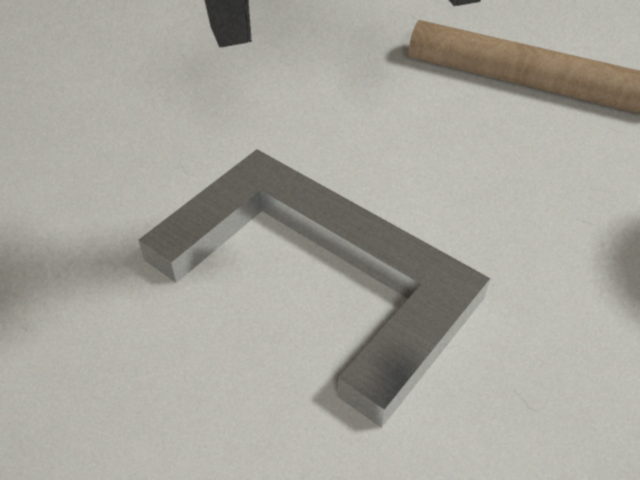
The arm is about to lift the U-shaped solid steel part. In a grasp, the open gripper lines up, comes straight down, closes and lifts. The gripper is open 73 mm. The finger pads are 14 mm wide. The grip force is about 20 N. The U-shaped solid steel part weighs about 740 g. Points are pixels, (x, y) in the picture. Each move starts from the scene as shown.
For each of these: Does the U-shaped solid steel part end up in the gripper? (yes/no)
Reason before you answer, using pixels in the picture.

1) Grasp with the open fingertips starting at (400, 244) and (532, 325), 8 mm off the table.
Way in: a finger hits the U-shaped solid steel part at (405, 232).
Answer: no

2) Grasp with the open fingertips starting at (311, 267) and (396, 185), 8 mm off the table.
Way in: clear.
The fingers overlap it by 8 mm from their tips.
Width at the pads: 22 mm
Once gripped, the pads press on it head-on.
Weight: about 740 g
Center of mass: (325, 254), 21 mm horizontally from the middle of where it's gripped
The pads can hold that.
Answer: yes

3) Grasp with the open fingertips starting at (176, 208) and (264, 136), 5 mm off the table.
Way in: clear.
Between the pads: nothing. They close 3 mm to the side of it.
Answer: no
